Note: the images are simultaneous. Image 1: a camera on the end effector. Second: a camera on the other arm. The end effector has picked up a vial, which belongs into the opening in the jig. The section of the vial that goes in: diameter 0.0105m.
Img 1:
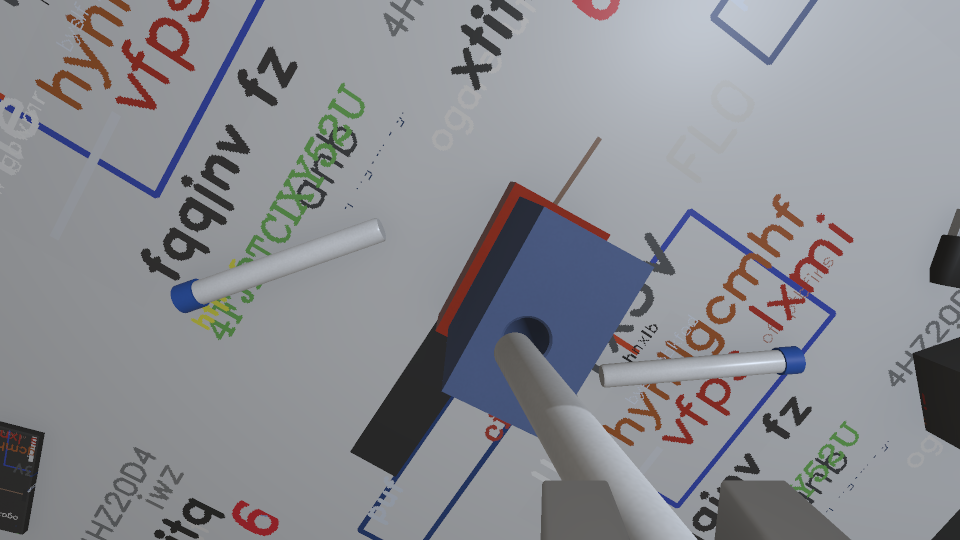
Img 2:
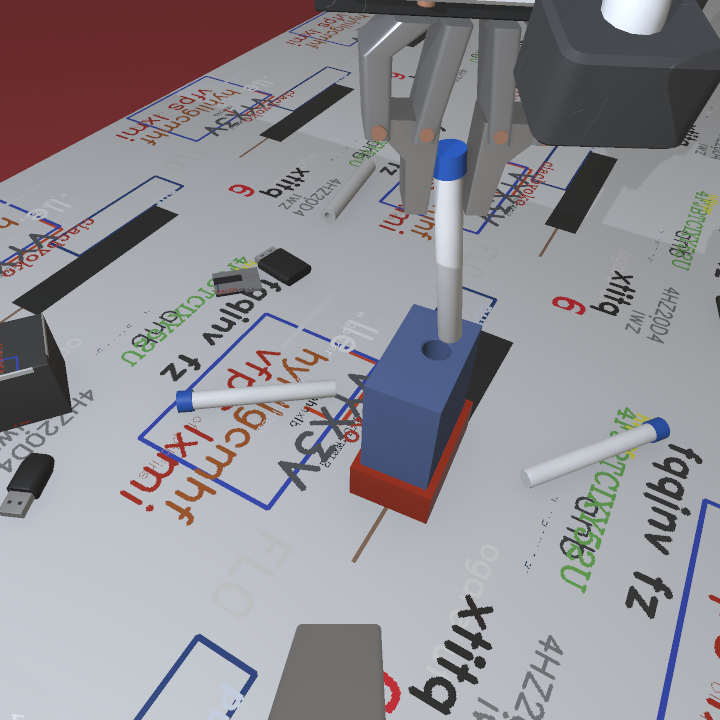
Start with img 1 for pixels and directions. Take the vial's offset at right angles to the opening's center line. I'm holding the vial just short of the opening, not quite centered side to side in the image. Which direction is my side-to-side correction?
Rightward.
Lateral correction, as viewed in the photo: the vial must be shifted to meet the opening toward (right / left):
Right
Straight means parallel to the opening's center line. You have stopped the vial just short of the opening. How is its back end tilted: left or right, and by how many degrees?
Right, 8°
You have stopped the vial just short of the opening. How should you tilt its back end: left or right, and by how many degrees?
Left, 8°
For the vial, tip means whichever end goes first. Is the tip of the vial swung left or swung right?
It's swung left.
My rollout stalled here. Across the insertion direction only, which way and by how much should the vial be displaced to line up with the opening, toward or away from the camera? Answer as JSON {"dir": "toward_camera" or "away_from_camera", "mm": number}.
{"dir": "away_from_camera", "mm": 1.9}
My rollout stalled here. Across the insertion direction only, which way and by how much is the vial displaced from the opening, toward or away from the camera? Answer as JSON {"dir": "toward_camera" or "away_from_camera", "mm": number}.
{"dir": "toward_camera", "mm": 1.9}
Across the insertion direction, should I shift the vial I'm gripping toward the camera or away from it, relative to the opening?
I should shift it away from the camera.
